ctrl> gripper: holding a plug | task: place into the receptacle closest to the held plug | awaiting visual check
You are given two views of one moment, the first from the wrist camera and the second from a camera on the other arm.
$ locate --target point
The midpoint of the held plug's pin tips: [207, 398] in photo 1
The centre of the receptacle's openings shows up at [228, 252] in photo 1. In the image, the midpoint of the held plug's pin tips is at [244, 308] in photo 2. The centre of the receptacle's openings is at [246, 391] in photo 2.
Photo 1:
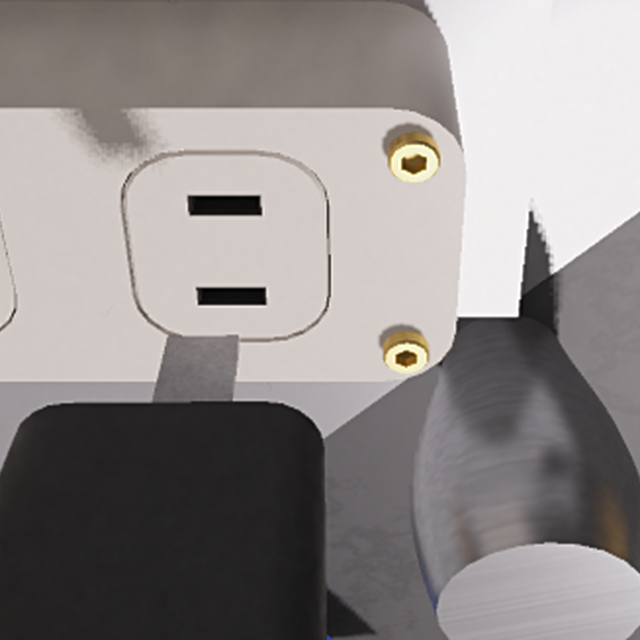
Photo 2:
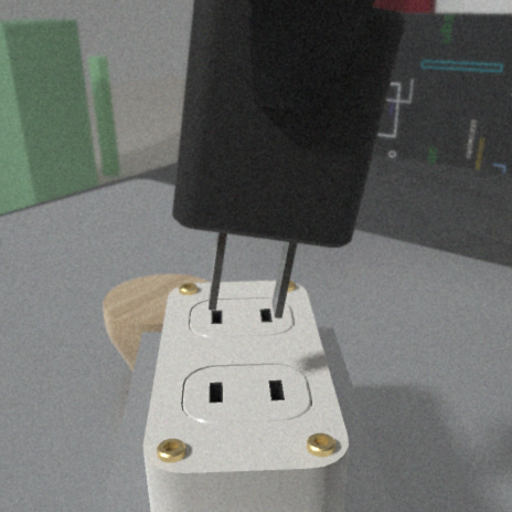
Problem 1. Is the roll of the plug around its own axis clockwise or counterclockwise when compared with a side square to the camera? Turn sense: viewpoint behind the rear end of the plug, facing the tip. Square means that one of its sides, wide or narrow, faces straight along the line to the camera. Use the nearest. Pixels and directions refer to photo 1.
counterclockwise
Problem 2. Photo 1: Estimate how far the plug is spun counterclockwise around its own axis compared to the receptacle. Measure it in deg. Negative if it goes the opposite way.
0
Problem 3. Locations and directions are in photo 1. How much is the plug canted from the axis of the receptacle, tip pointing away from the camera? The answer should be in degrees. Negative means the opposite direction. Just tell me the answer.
10
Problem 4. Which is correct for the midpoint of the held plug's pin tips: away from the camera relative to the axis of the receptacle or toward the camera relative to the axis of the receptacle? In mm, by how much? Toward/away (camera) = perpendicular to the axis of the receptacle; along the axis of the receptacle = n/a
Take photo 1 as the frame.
0 mm
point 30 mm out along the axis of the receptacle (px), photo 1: [193, 501]
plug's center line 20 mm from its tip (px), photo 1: [177, 580]
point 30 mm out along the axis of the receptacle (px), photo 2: [243, 257]
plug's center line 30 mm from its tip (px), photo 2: [271, 153]
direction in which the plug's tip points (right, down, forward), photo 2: [-0.15, 0.86, 0.48]
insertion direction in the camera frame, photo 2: [0.02, 0.88, 0.48]
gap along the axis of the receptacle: 19 mm
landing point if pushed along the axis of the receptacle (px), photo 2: [246, 391]
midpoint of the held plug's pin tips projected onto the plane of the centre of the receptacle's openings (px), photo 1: [228, 251]
